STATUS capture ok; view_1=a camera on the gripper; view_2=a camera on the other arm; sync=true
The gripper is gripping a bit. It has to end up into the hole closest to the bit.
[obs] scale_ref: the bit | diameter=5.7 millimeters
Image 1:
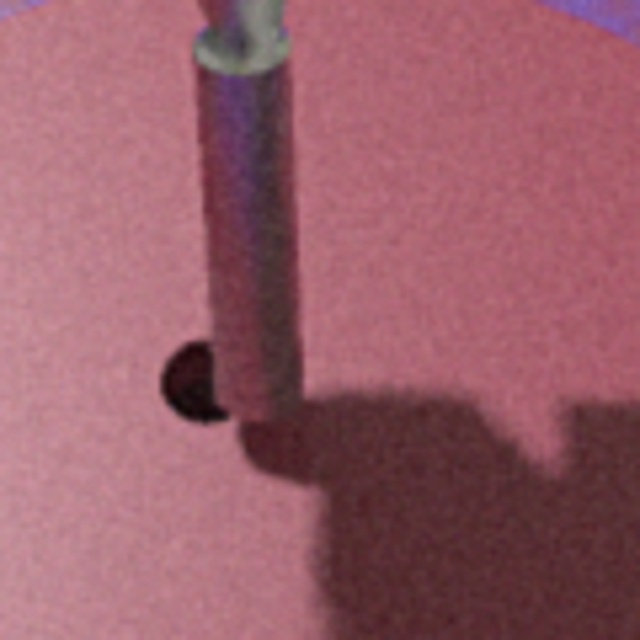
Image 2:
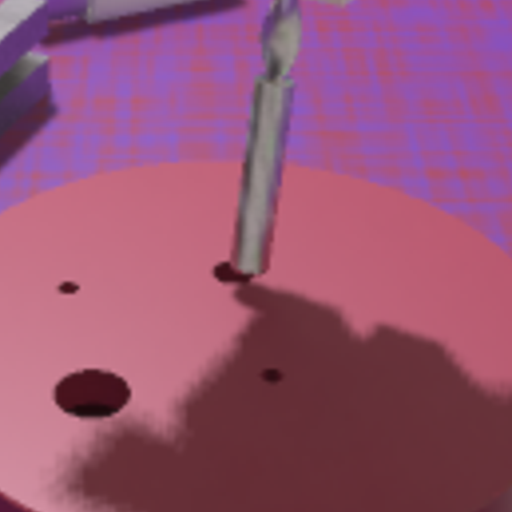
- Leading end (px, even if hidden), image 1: (259, 394)
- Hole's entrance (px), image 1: (206, 381)
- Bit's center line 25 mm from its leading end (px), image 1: (243, 79)
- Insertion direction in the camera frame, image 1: [-0.01, 0.67, 0.75]
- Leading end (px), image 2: (248, 270)
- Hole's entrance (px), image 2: (233, 272)
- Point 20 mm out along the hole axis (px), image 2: (236, 154)
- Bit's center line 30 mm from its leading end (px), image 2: (277, 64)
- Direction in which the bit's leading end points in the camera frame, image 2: [-0.10, 0.97, 0.22]
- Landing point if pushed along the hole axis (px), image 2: (247, 287)
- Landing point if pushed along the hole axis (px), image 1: (260, 416)
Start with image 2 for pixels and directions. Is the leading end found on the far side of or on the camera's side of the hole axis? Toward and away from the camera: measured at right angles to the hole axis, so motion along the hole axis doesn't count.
Camera's side
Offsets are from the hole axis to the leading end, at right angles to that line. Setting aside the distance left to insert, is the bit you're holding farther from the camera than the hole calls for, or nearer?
Nearer
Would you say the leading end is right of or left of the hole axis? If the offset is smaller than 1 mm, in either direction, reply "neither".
Right
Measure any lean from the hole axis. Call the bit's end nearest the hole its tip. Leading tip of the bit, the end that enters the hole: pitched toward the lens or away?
Toward the lens
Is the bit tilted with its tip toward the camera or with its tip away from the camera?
It's tilted 18° with its tip toward the camera.
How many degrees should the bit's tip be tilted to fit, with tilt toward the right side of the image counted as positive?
6°
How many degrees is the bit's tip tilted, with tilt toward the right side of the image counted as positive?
-6°
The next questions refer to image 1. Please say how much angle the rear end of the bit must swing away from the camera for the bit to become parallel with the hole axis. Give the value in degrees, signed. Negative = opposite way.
-19
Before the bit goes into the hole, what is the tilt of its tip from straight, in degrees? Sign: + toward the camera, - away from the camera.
+19°
